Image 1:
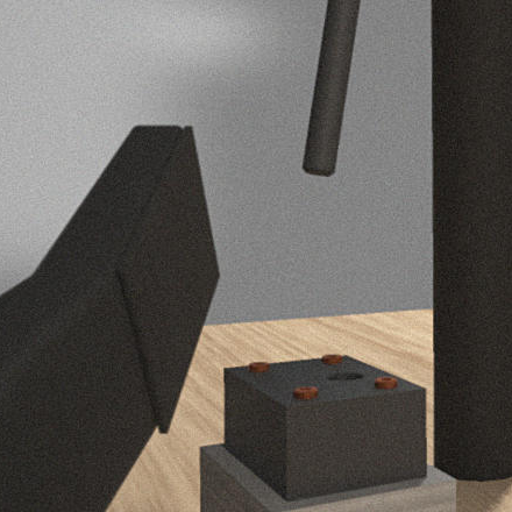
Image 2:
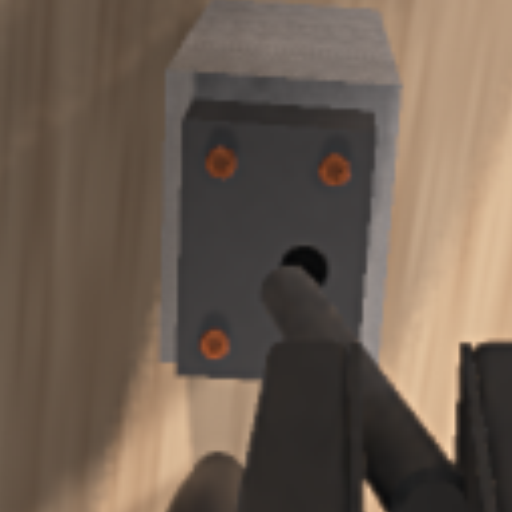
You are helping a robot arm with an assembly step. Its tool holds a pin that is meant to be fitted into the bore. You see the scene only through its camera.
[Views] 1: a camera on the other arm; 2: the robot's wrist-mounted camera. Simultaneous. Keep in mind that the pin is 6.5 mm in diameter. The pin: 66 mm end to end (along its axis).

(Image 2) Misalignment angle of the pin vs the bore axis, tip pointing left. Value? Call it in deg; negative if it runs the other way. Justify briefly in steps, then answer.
Tip at (286,292)
50 mm back along its center line: (386,439)
If it were straight, that would be at (273,467)
The difference has a component of 113.4 px right
At about 11.98 px/mm, that's 113.4 / 11.98 = 9.5 mm
Its tail end leans asin(9.5 / 50) = 11° that way, so its tip points left
So: 11

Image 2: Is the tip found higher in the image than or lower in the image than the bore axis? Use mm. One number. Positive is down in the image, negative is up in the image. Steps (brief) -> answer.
Tip at (286,292), bore at (303,269)
Gap along the axis ≈ 38.8 mm
Pushed straight in, it lands at (293,210)
Its miss has a component of 58.5 px up in the image
Scale that way ≈ 6.94 px/mm
Offset = 58.5 / 6.94 = 8.4 mm
So: -8.4

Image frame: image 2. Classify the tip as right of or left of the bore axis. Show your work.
Tip at (286,292), bore at (303,269)
Gap along the axis ≈ 38.8 mm
Pushed straight in, it lands at (293,210)
Its miss has a component of 9.8 px left
Scale that way ≈ 7.12 px/mm
Offset = 9.8 / 7.12 = 1.4 mm
So: left

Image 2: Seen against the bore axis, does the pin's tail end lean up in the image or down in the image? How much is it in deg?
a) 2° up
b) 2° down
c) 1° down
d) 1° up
a
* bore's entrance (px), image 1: (344,376)
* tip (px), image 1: (317,174)
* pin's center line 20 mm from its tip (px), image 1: (332,76)
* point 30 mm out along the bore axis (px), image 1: (343,220)
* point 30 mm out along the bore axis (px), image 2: (300,337)
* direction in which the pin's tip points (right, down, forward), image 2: [-0.19, -0.33, 0.92]
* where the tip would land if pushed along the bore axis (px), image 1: (319,370)
